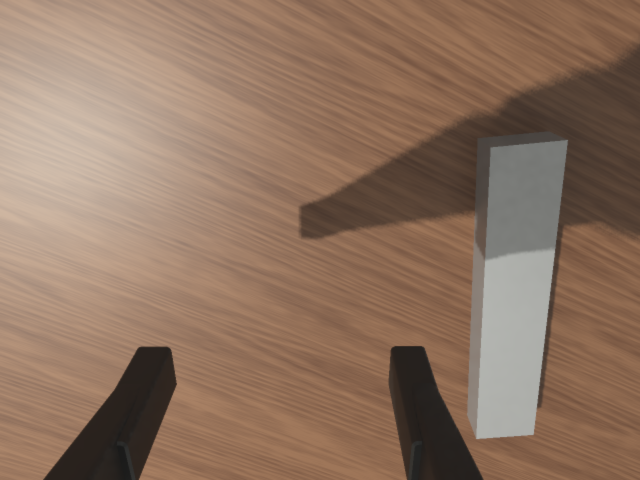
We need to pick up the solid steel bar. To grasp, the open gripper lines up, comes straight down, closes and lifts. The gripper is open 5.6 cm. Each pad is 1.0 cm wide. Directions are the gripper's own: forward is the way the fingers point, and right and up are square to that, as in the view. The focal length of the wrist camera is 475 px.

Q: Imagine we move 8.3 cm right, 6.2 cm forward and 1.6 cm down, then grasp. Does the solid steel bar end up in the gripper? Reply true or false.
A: true

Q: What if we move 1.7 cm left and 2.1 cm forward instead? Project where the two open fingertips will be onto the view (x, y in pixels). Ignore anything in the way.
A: (138, 320) and (323, 319)

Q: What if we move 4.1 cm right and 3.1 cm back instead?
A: (336, 464) and (613, 464)

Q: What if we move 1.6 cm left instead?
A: (115, 366) and (329, 366)

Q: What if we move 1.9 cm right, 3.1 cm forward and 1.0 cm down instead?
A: (261, 329) and (432, 329)

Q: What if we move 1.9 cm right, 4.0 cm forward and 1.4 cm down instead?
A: (265, 322) and (425, 322)

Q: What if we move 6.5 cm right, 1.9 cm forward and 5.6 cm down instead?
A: (398, 459) and (559, 459)

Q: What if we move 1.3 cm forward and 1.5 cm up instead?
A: (180, 291) and (386, 290)
